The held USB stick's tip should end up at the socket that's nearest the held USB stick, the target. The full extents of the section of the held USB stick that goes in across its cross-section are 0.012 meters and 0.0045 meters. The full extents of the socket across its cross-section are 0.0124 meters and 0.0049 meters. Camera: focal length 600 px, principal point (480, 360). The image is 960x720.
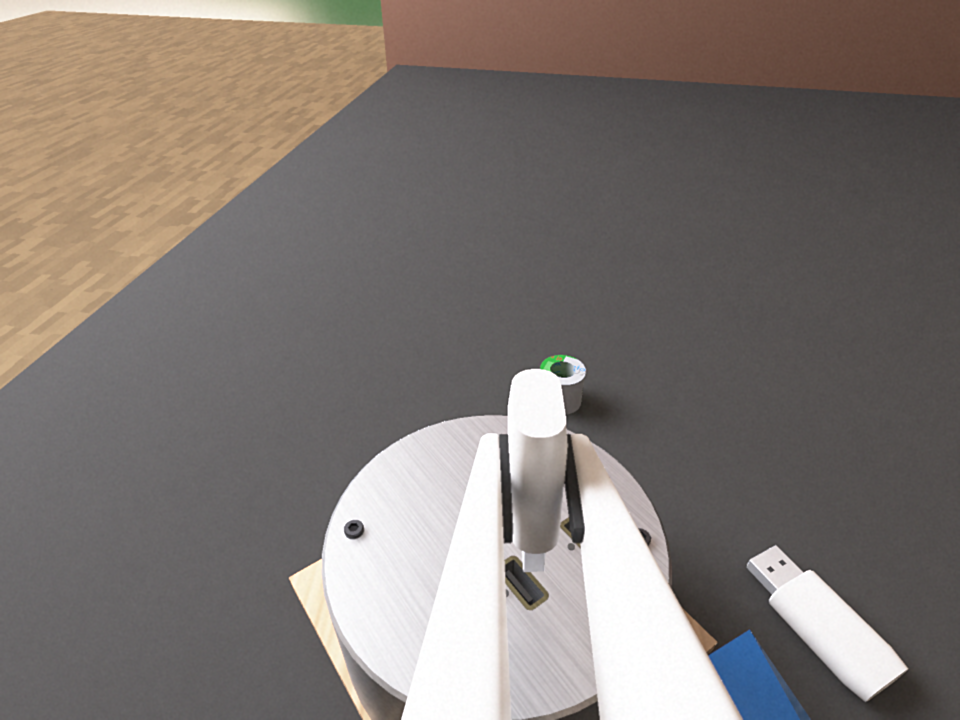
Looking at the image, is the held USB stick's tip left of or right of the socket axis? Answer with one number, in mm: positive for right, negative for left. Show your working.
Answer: Bottom at (532, 547), socket at (521, 582)
Gap along the axis ≈ 21.7 mm
Pushed straight in, it lands at (527, 597)
Its miss has a component of 7.1 px right
Scale that way ≈ 4.08 px/mm
Offset = 7.1 / 4.08 = 1.7 mm
So: 1.7
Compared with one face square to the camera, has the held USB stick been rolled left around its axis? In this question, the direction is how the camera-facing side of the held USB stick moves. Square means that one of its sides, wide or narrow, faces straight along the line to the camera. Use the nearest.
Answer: No
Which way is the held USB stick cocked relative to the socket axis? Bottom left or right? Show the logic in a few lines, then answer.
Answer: Bottom at (532, 547)
30 mm back along its center line: (535, 459)
If it were straight, that would be at (540, 457)
The difference has a component of 5.2 px left
At about 5.34 px/mm, that's 5.2 / 5.34 = 1.0 mm
Its top leans asin(1.0 / 30) = 2° that way, so its bottom points right
So: Right
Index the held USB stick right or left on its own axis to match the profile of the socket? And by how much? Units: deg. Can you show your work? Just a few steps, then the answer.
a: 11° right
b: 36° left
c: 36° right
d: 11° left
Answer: Across its bottom, its midline runs from (521, 547) to (542, 547)
Matched to the socket, that would run from (524, 552) to (539, 541)
So it's rolled about 36° left
So: c
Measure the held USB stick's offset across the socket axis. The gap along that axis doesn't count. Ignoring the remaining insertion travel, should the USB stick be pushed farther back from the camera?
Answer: Yes.
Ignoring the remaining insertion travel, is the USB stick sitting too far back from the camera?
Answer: No.
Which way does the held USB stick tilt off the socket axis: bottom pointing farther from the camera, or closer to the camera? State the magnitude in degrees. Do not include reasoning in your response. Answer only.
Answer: 1° farther
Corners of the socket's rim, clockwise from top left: (498, 569), (513, 558), (545, 595), (529, 606)
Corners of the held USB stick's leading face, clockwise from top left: (520, 524), (540, 523), (544, 572), (523, 572)
